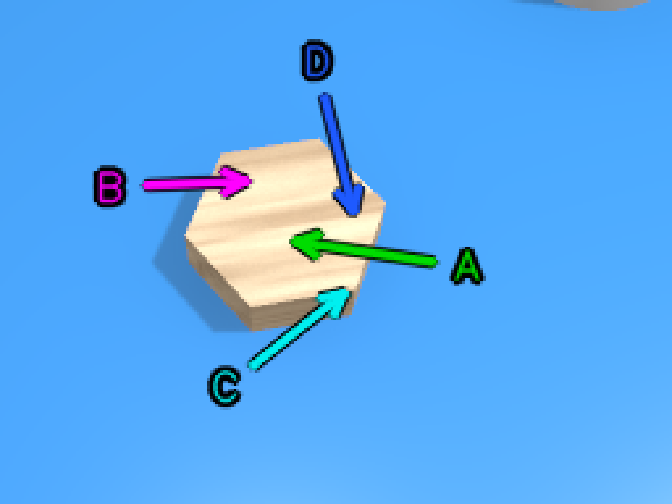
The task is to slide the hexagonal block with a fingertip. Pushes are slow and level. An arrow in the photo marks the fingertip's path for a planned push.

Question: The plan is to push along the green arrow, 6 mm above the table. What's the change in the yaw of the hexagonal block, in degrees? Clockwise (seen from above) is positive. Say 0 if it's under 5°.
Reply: 0
